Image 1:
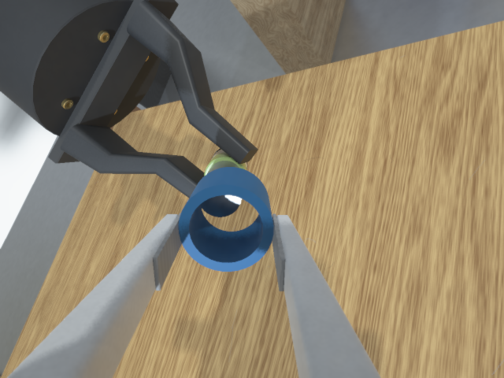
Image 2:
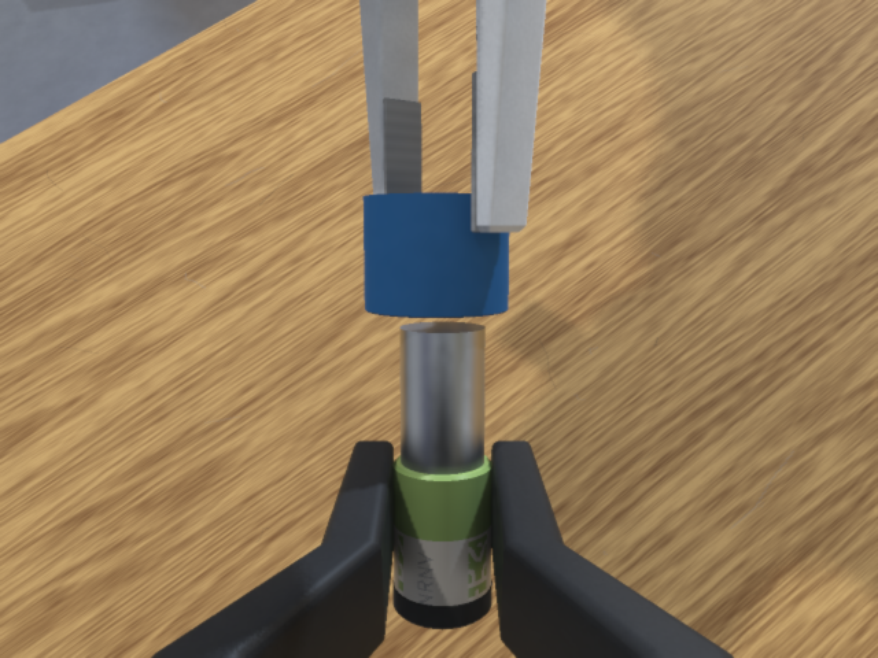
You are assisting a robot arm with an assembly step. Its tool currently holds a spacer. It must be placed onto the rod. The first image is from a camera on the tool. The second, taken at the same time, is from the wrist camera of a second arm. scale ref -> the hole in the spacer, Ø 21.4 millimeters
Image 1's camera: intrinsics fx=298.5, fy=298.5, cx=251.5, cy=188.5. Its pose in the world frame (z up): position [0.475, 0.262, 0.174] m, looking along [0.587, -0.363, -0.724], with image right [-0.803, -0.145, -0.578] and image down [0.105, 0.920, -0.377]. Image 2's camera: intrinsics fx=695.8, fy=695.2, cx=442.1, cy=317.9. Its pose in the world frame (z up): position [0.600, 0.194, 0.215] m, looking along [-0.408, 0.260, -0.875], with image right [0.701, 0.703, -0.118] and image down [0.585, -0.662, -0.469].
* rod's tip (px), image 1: (219, 197)
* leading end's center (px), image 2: (436, 309)
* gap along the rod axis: 2.8 mm
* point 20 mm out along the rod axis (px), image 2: (442, 218)
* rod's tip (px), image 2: (442, 327)
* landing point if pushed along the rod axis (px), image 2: (436, 323)
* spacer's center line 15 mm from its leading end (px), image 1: (227, 221)
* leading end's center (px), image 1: (230, 204)
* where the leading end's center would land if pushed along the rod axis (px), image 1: (231, 201)
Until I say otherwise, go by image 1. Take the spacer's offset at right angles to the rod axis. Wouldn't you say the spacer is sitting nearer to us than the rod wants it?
No
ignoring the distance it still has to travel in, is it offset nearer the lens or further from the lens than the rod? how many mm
further from the lens, 0.7 mm
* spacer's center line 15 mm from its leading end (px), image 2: (436, 231)
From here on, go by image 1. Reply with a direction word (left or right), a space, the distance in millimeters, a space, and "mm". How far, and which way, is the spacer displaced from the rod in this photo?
right 4.6 mm
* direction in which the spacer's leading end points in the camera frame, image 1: [0.00, -0.30, 0.95]
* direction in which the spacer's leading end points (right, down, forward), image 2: [0.00, 0.99, 0.12]
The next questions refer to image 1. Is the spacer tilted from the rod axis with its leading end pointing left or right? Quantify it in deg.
0 degrees
